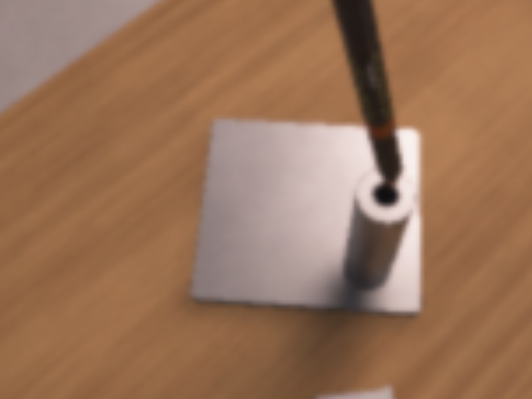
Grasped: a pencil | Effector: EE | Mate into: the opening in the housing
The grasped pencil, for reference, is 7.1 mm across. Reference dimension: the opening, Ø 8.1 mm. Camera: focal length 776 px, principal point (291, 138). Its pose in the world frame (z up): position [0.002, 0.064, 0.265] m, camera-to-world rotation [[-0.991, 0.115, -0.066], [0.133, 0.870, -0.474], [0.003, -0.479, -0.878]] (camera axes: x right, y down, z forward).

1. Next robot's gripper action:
Swing the pencil's top 11 degrees right and 6 degrees farther from the camera, pivoting on its lower end. Move the pencil 1.7 mm left and 1.5 mm farther from the camera. Then slide it straight in.
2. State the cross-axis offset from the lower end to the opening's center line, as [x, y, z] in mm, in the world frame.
[0.9, -2.1, 0.0]
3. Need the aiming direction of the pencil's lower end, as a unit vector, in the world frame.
[-0.21, -0.01, -0.98]
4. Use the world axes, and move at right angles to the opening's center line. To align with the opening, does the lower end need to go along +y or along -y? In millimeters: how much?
-y, 2.1 mm
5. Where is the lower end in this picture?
(394, 187)
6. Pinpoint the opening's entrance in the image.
(386, 194)
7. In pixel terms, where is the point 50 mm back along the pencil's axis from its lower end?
(374, 98)
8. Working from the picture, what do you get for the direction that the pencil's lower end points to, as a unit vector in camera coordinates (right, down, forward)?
[0.20, 0.44, 0.88]
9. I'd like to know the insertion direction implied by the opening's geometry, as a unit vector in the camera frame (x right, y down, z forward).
[0.00, 0.48, 0.88]
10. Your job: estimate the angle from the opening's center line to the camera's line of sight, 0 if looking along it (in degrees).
25 degrees
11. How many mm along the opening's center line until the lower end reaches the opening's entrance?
8.8 mm
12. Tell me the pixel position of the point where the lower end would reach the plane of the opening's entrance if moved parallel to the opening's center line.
(390, 200)
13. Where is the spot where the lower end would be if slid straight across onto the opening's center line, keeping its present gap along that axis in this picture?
(389, 181)
